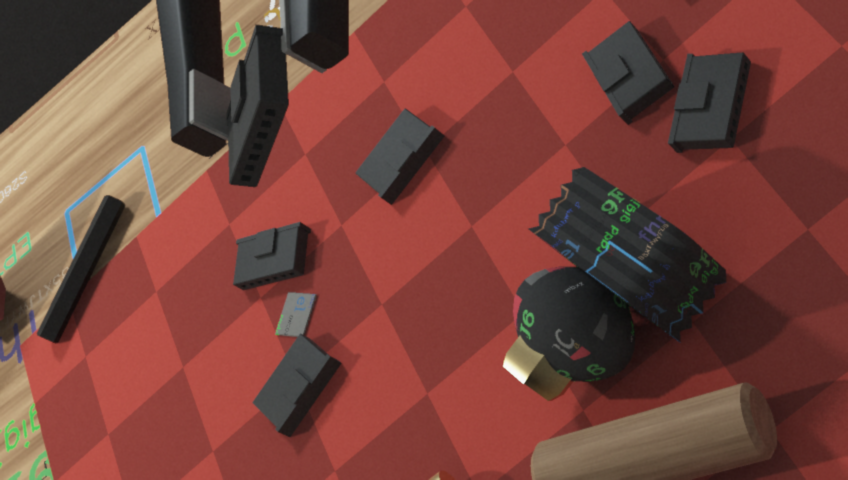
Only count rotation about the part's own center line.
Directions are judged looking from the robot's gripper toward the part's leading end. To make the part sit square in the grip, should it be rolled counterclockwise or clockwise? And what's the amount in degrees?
28 deg counterclockwise
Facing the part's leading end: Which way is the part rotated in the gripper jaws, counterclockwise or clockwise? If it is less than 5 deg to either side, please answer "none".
counterclockwise
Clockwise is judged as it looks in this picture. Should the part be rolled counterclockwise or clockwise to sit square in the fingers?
clockwise
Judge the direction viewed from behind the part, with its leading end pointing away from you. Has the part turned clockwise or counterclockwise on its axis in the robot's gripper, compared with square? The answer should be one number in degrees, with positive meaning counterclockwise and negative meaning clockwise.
-28
